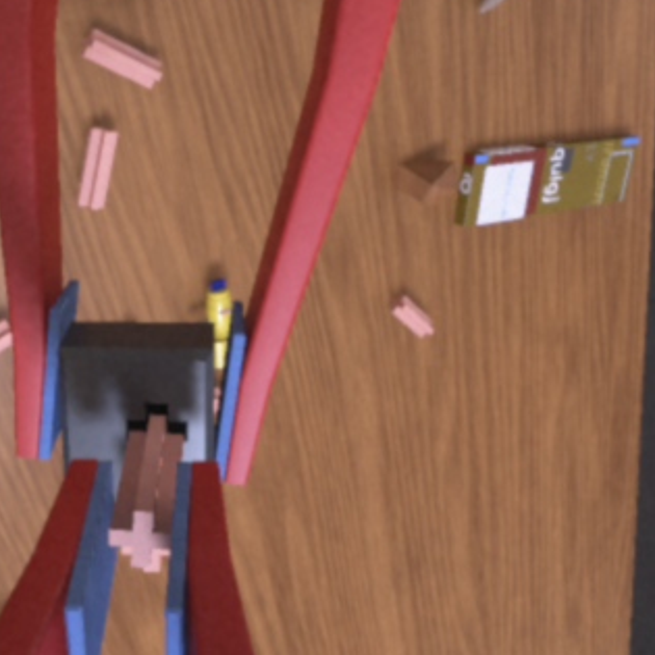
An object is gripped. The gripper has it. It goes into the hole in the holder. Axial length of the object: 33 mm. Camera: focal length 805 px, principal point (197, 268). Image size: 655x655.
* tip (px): (156, 439)
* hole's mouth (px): (156, 430)
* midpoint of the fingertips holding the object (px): (146, 509)
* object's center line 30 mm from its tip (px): (143, 528)
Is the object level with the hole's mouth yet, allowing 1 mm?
yes
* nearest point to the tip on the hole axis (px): (156, 431)
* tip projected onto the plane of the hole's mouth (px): (156, 439)
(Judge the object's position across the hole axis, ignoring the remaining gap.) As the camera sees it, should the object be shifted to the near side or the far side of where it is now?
the near side
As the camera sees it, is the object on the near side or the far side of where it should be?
the far side
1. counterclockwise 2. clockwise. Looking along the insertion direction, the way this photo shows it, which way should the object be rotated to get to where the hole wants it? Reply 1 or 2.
1
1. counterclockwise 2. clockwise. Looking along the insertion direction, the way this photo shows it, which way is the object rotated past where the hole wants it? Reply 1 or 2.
2
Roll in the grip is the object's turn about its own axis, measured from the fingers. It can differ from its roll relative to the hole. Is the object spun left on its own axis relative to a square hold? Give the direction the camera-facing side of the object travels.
no
